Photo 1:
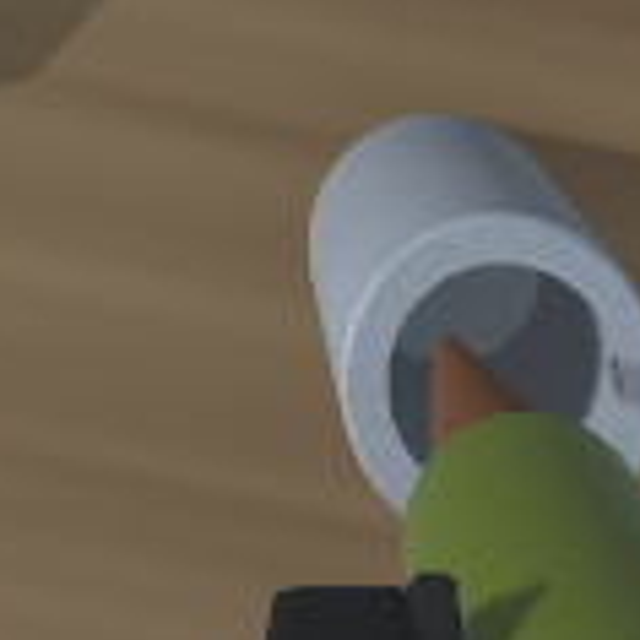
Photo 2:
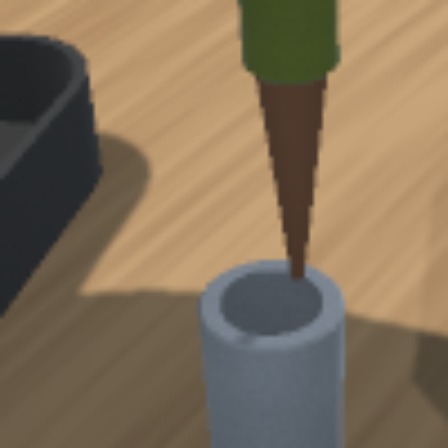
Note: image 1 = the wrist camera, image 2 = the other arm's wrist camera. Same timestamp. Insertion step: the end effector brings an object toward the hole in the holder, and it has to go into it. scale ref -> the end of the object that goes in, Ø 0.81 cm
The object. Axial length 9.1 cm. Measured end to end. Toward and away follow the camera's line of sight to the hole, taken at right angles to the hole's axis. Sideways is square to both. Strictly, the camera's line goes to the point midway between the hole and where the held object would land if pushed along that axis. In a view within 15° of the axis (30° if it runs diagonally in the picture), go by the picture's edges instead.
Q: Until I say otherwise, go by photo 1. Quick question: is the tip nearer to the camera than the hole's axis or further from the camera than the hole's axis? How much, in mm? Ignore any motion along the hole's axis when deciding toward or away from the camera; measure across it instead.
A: Nearer, 3 mm
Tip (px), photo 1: [447, 350]
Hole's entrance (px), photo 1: [503, 383]
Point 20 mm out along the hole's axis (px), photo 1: [561, 503]
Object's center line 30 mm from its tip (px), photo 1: [528, 542]
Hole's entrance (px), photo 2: [271, 301]
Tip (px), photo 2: [297, 276]
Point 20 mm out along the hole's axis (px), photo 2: [264, 164]
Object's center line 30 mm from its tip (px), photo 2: [290, 59]
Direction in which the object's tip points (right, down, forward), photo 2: [0.08, 0.66, 0.74]
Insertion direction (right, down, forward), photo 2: [0.08, 0.66, 0.74]
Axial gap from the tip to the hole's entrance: 2 mm
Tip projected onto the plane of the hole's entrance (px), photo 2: [297, 289]
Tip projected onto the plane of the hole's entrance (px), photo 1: [443, 340]
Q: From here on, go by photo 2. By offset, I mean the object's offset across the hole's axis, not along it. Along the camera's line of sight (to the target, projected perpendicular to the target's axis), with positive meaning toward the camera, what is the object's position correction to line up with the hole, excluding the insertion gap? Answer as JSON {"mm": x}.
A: {"mm": 2}
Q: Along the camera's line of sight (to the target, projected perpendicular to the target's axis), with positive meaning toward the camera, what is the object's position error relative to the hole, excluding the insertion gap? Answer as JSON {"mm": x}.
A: {"mm": -2}
